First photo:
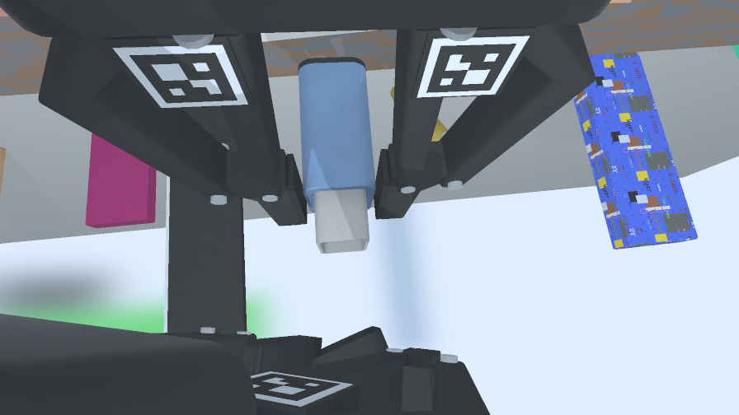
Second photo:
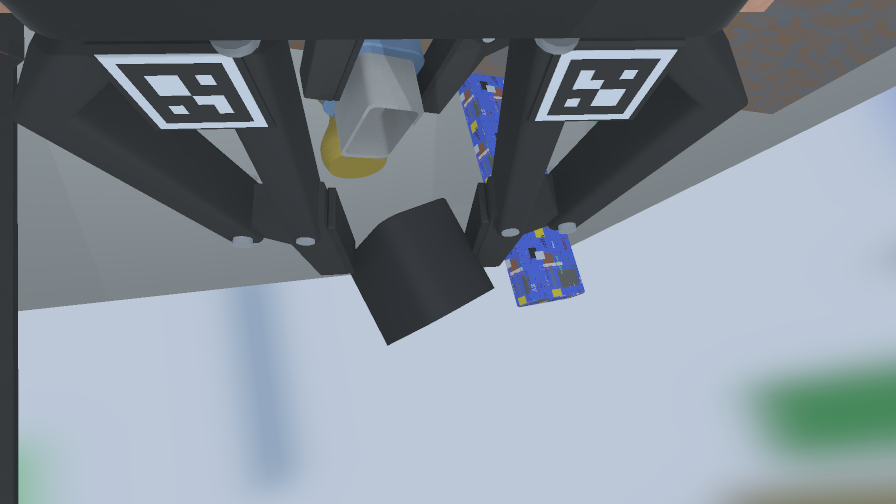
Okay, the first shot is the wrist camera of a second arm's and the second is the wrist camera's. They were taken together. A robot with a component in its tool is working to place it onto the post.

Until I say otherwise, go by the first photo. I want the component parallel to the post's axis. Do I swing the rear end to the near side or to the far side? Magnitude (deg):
2 degrees to the far side

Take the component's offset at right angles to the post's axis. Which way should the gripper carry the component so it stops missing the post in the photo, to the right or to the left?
It should carry it to the right.

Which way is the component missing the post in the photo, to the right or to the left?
It's missing it to the left.

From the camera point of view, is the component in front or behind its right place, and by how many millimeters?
Behind, 1 mm

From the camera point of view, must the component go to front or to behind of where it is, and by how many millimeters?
To front, 1 mm

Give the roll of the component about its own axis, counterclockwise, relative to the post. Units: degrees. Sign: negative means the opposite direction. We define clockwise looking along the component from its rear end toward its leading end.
-1

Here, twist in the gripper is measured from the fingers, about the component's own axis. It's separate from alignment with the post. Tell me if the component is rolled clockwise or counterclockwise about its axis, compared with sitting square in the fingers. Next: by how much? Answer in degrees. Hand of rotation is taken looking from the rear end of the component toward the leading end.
28 degrees clockwise

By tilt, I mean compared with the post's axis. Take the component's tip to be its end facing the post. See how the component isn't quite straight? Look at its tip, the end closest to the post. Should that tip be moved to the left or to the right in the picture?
Right

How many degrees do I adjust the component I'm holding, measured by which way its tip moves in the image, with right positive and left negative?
18°
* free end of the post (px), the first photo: (343, 246)
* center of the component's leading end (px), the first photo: (345, 340)
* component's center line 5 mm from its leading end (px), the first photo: (350, 353)
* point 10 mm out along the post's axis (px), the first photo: (344, 271)
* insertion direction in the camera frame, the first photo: [-0.08, -0.97, 0.25]
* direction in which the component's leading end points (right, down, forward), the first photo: [-0.39, -0.89, 0.23]
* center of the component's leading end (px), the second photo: (392, 231)
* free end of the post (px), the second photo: (380, 133)
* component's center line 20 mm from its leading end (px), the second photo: (421, 285)
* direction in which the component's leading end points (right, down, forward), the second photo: [-0.48, -0.87, 0.10]
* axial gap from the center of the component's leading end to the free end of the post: 3.6 cm
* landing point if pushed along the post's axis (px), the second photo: (375, 135)
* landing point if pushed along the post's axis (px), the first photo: (339, 247)
